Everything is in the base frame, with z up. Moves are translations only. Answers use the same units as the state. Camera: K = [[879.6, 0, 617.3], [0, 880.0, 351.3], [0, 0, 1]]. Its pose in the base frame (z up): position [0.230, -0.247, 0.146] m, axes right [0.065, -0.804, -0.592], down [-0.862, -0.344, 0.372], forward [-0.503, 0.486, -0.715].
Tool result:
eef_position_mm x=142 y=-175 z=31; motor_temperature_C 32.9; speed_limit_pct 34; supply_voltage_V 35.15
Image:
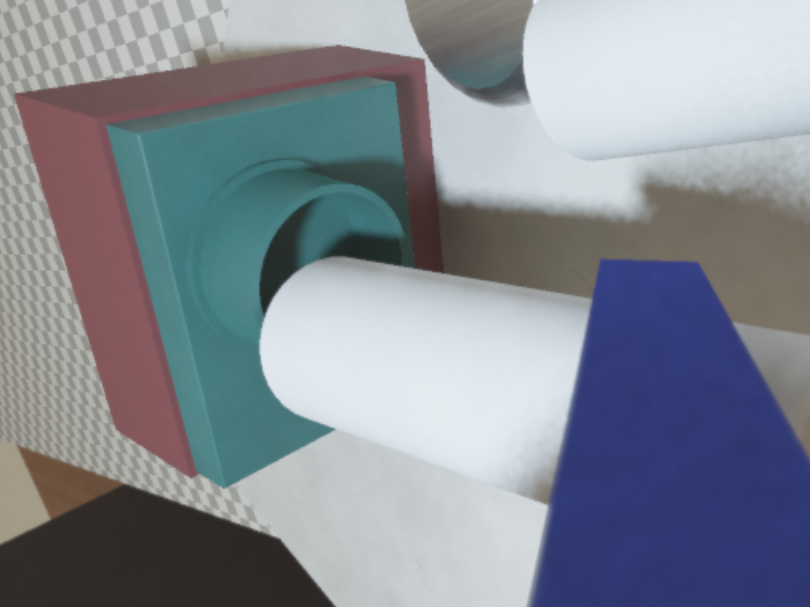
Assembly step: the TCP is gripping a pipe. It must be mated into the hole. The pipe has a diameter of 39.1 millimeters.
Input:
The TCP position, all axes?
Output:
x=142 y=-175 z=31

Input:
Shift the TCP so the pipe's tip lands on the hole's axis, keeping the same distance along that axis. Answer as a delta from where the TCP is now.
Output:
x=13 y=1 z=-5

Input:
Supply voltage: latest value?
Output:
35.15 V
